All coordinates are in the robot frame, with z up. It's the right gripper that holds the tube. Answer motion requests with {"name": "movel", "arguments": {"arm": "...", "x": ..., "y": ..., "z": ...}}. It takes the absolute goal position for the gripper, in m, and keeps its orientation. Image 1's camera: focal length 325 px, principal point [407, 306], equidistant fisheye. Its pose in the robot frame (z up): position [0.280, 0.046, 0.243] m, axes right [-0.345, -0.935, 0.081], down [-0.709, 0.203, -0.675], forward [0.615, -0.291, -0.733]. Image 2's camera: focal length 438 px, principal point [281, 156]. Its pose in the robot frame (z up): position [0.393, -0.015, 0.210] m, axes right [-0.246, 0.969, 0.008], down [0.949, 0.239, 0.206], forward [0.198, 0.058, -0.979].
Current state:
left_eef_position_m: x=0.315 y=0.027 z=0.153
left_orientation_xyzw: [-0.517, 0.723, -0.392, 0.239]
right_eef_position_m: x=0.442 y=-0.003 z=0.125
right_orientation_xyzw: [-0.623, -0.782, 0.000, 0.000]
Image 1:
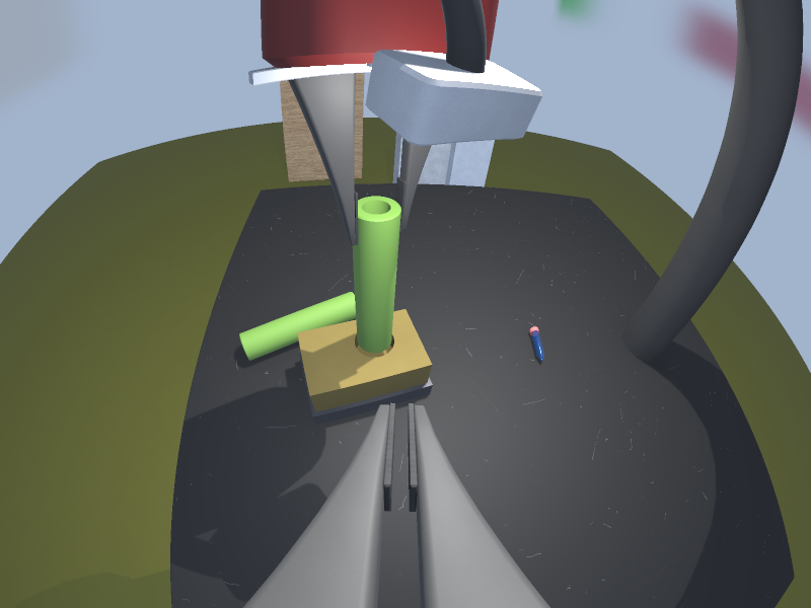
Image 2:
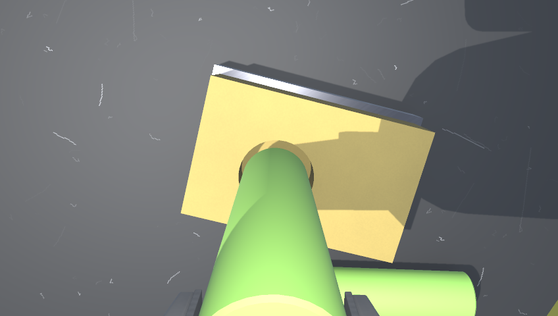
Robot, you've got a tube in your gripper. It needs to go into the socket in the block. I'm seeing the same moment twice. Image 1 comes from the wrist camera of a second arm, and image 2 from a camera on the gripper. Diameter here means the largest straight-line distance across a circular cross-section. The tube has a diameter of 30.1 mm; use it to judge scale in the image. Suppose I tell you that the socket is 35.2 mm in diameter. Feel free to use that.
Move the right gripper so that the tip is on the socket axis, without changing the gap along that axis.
{"name": "movel", "arguments": {"arm": "right", "x": 0.441, "y": -0.003, "z": 0.125}}
